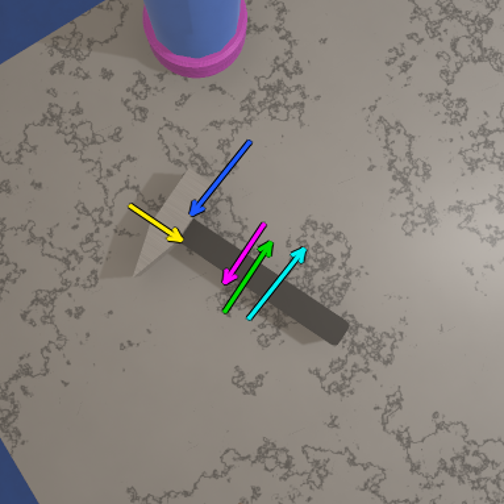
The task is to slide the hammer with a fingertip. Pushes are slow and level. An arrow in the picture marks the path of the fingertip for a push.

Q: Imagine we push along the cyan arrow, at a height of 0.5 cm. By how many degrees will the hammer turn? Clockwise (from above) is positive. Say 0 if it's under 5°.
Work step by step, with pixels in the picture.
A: The push goes from (249, 318) to (303, 249).
In the picture, it goes mostly up.
The center of mass is at (184, 224).
The push's line passes right of the center of mass.
Pushing up, right of the center of mass, turns it counterclockwise.
Answer: -36
